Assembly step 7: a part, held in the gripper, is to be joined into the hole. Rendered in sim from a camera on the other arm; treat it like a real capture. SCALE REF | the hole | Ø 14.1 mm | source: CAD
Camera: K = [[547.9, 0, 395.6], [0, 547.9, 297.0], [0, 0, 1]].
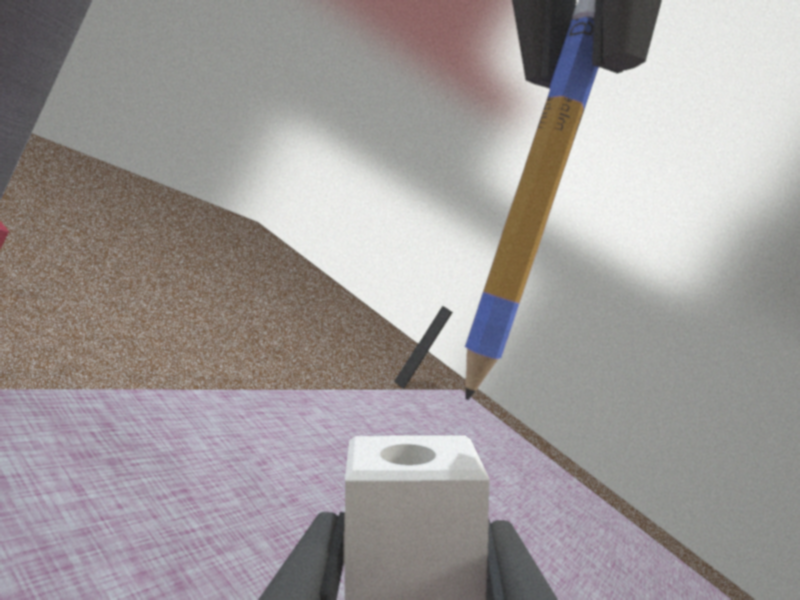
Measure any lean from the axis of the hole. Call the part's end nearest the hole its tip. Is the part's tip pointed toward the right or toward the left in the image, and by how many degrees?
Toward the left, 16.7°
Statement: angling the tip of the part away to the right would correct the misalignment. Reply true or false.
true
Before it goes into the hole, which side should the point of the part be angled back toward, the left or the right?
It should be angled back toward the right.
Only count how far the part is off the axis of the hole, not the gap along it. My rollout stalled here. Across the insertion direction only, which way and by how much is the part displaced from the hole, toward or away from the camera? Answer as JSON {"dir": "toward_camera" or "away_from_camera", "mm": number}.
{"dir": "away_from_camera", "mm": 9.0}
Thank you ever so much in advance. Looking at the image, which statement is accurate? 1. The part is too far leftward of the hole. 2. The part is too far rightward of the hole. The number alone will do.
2
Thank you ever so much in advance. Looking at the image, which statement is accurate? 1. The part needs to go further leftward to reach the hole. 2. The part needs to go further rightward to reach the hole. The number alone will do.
1
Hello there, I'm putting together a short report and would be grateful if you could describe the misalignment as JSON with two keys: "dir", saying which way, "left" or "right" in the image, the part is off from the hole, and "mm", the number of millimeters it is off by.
{"dir": "right", "mm": 14.6}
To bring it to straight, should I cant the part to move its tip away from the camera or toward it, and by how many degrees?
Tip away from the camera, 2.7°
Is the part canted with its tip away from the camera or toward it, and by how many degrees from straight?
Tip toward the camera, 2.7°
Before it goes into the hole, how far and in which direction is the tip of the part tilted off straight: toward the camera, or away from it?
2.7° toward the camera
